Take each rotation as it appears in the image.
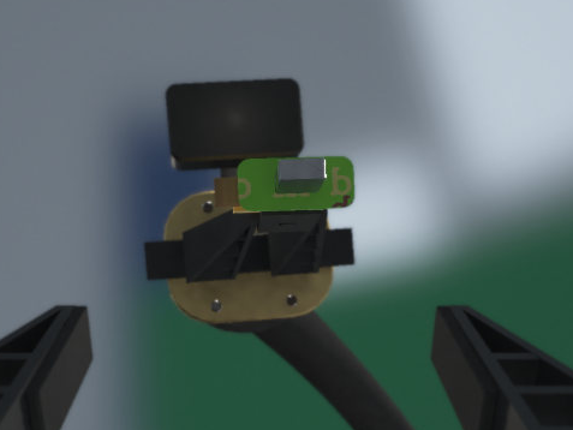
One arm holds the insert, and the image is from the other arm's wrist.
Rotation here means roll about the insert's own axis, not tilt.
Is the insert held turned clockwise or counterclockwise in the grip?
Clockwise
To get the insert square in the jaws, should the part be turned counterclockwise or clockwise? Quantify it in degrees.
2° counterclockwise
